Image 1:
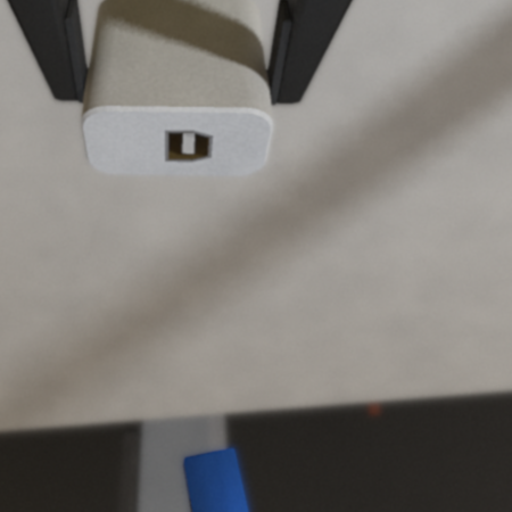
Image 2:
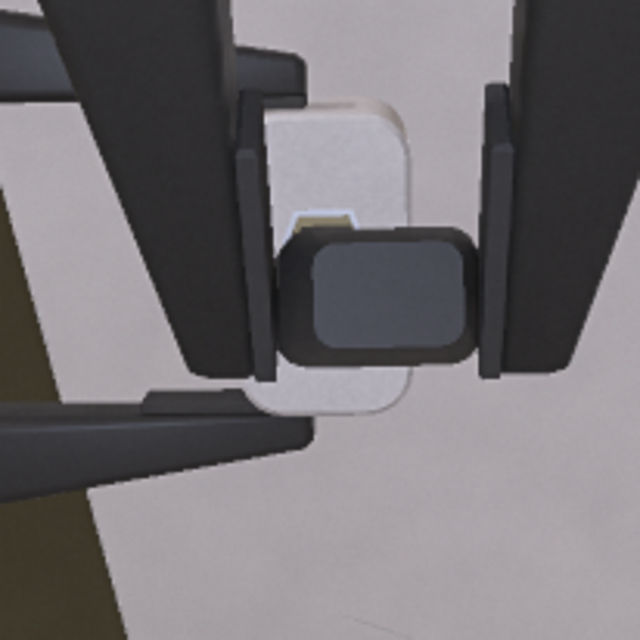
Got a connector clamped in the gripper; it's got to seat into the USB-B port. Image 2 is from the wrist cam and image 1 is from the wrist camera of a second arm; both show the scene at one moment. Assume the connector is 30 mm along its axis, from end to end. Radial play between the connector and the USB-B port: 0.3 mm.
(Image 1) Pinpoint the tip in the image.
(207, 454)
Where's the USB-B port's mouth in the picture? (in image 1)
(188, 146)
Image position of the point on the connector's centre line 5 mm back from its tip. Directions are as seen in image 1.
(215, 496)
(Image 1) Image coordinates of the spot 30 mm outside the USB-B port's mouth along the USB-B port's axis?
(189, 294)
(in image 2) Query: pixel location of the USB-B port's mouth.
(324, 248)
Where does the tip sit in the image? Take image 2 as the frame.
(351, 305)
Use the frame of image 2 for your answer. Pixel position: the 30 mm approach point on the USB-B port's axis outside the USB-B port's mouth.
(315, 292)
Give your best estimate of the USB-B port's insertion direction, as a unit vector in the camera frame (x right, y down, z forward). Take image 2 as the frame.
[0.06, -0.21, 0.98]
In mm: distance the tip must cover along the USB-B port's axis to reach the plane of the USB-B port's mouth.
51.7 mm
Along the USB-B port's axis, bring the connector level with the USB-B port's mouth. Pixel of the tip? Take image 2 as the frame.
(357, 226)
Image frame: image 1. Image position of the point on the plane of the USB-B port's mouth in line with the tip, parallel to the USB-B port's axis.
(201, 159)
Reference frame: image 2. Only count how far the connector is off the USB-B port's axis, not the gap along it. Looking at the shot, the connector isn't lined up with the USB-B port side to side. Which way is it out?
Right
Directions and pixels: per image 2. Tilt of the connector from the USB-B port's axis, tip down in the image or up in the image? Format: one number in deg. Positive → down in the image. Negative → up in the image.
11.9
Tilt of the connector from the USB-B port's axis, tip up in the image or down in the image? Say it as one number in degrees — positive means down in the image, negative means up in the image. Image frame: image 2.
11.9
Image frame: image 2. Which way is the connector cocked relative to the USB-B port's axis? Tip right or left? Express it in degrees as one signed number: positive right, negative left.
-5.4
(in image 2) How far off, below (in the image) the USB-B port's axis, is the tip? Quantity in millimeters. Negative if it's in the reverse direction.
-2.7
